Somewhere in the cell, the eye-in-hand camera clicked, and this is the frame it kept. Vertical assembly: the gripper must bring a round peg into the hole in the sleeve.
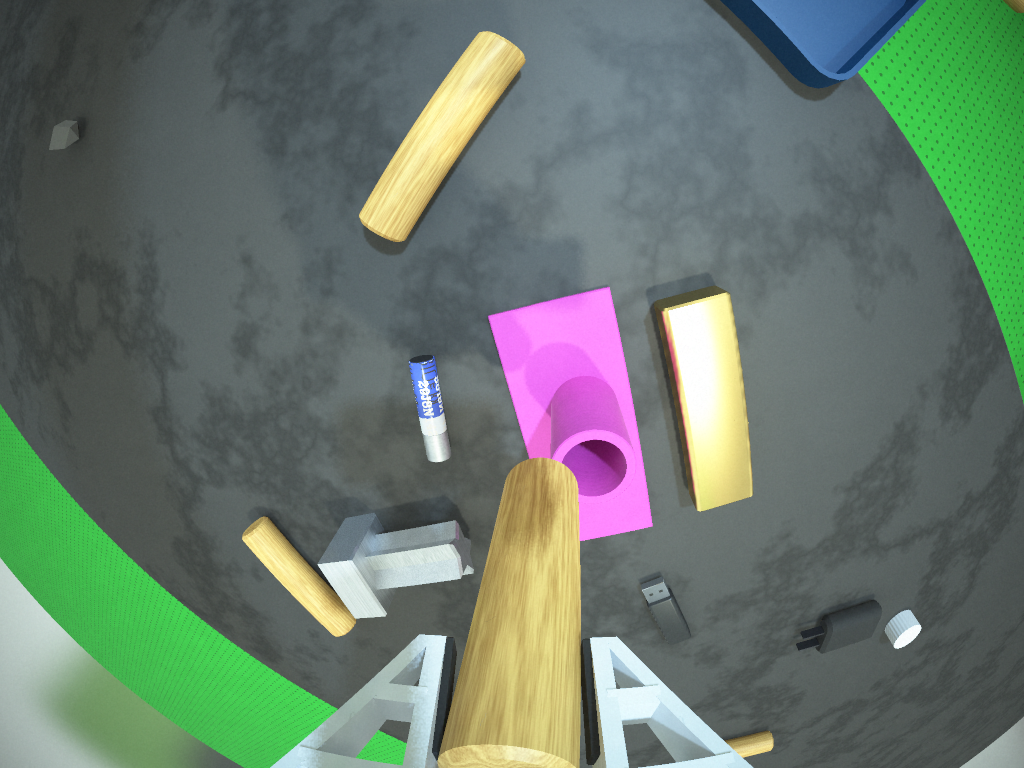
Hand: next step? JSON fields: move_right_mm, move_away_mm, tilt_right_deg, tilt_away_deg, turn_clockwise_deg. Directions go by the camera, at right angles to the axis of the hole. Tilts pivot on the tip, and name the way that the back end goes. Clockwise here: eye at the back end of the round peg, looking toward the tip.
{"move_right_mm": 15.3, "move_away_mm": 6.6, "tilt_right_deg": 1, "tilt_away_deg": 2, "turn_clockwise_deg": 0}
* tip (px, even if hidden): [541, 487]
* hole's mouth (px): [593, 469]
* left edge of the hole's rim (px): [560, 471]
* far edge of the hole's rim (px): [594, 496]
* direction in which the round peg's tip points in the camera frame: [0.11, -0.33, 0.94]
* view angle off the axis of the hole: 32°
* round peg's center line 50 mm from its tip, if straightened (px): [533, 633]
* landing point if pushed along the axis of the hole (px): [542, 453]
